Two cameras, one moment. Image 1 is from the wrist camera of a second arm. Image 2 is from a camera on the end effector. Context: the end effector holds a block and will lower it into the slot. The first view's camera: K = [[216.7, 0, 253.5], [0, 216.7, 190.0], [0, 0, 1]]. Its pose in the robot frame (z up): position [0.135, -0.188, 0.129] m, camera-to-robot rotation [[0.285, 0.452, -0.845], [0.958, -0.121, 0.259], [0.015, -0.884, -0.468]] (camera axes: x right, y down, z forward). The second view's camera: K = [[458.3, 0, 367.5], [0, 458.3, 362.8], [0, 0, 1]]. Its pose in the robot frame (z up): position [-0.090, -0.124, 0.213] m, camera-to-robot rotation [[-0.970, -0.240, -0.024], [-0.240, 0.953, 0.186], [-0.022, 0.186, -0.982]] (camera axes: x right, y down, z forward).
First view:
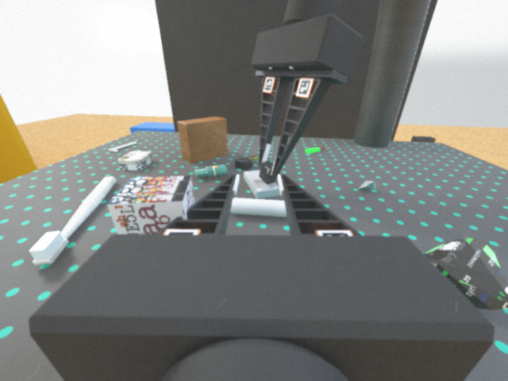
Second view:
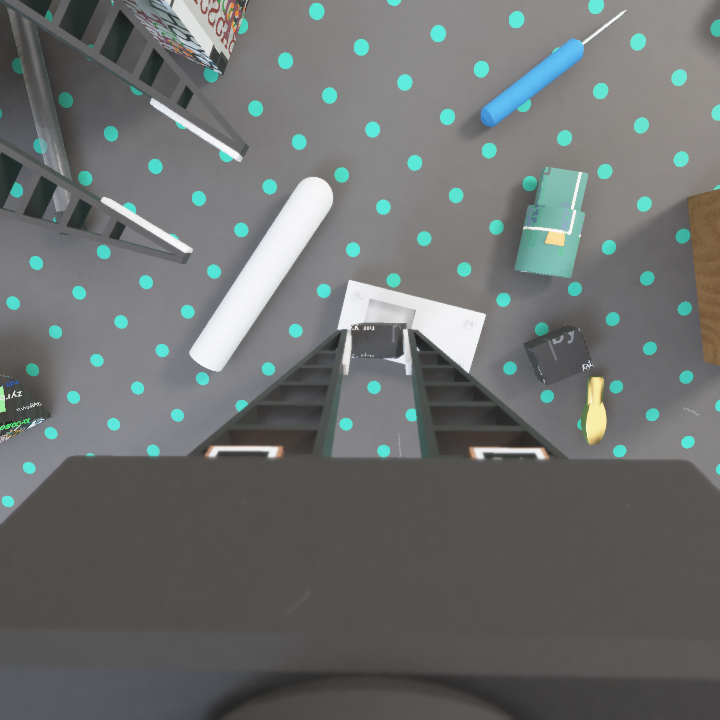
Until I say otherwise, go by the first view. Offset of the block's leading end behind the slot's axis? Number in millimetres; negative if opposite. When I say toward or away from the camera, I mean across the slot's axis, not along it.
3

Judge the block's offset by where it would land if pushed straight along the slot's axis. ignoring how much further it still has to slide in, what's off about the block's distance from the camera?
it's too far

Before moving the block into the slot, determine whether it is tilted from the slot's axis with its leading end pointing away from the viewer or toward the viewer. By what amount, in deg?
12° away

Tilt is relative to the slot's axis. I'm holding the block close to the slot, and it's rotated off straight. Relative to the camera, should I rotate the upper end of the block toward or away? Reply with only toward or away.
away

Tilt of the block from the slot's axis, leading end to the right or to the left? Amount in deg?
4° left

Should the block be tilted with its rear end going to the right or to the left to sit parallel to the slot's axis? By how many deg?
4° left

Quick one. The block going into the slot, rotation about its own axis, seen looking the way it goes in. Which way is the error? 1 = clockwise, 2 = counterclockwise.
2

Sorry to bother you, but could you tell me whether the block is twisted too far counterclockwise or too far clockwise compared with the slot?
Counterclockwise

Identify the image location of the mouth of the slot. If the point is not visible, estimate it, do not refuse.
(261, 183)

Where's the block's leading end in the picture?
(267, 179)

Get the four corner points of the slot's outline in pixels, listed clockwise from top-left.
(253, 180), (264, 179), (270, 185), (258, 187)

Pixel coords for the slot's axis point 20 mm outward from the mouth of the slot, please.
(262, 168)

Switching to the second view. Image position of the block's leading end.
(385, 337)

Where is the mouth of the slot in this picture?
(388, 321)

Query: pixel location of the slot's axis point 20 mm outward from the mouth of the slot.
(389, 325)

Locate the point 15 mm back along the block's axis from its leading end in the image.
(377, 340)

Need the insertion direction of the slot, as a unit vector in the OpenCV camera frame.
[0.02, -0.19, 0.98]

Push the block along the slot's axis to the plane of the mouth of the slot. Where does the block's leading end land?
(385, 336)

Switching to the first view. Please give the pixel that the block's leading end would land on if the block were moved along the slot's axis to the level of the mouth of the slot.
(266, 182)

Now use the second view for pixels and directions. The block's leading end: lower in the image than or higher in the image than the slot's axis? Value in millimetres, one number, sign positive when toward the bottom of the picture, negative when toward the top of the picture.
7

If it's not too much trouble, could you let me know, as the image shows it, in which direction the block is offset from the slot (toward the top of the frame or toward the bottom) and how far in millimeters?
Toward the bottom of the frame, 7 mm
